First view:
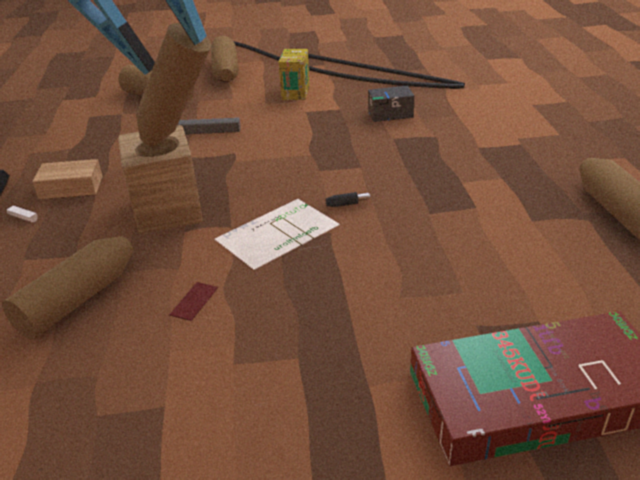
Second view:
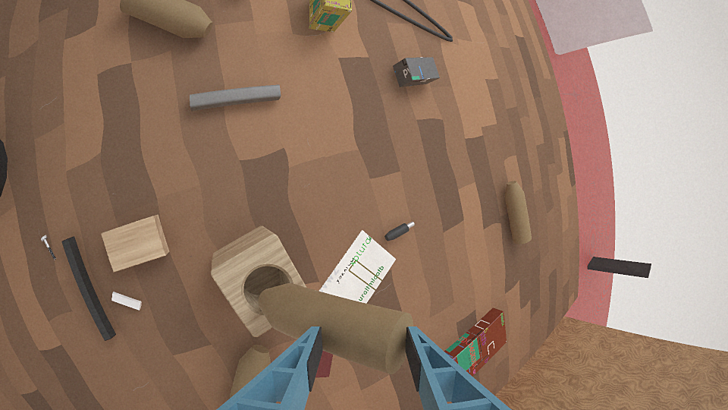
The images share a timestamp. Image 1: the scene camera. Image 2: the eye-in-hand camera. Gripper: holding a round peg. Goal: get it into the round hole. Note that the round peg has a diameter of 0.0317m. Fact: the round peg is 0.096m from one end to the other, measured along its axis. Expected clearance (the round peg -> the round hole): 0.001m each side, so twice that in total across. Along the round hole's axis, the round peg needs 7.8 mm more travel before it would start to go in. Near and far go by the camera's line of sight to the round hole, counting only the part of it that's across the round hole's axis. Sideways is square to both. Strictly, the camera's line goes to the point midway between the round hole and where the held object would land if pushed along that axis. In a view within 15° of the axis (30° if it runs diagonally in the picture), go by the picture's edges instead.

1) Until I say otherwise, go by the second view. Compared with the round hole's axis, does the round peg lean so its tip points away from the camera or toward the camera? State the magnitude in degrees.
Toward, 15 degrees
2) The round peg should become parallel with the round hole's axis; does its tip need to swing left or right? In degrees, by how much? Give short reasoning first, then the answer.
Tip at (267, 299)
50 mm back along its center line: (325, 321)
If it were straight, that would be at (284, 331)
The difference has a component of 42.0 px right
At about 1.84 px/mm, that's 42.0 / 1.84 = 22.8 mm
Its back end leans asin(22.8 / 50) = 27° that way, so its tip points left
Answer: Right, 27 degrees
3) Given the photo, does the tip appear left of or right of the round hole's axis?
Left
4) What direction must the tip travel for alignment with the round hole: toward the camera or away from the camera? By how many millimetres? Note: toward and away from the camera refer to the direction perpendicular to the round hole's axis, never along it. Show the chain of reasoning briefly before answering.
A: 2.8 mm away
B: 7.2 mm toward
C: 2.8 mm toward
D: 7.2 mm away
The second view: tip at (267, 299), round hole at (268, 290)
The first view: tip at (149, 139), round hole at (155, 145)
Let g be the gap along the axis, d the offset away from the second view's camera, and s the offset to the right in the second view
s ≈ -3.7 mm
In the second view it looks 5.2 mm out along the axis: 0.34 g + 0.94 d + 0.02 s = 5.2
In the first view it looks 5.9 mm out along the axis: 0.9 g - 0.43 d - 0.03 s = 5.9
Solving: g = 7.8 mm, d = 2.8 mm
Answer: C
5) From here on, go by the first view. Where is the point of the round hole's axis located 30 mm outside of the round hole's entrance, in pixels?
(148, 110)
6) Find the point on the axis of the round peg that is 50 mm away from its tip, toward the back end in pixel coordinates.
(169, 88)
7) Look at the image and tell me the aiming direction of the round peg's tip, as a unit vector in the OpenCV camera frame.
[-0.46, 0.65, 0.61]
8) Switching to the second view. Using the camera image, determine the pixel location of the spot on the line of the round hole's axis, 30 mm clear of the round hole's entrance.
(276, 305)
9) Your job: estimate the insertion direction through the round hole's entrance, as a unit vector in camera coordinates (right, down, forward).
[-0.47, -0.02, 0.88]
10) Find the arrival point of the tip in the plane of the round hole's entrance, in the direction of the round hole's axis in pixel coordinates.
(265, 296)
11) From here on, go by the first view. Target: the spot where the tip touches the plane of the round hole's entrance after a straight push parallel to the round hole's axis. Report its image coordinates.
(151, 147)
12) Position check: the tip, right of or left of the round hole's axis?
Left
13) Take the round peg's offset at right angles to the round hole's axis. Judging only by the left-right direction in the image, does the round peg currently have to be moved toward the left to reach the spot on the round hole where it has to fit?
No
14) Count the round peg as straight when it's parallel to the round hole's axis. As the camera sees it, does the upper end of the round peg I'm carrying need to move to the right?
No
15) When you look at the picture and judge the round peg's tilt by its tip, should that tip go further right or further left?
The tip should go further right.
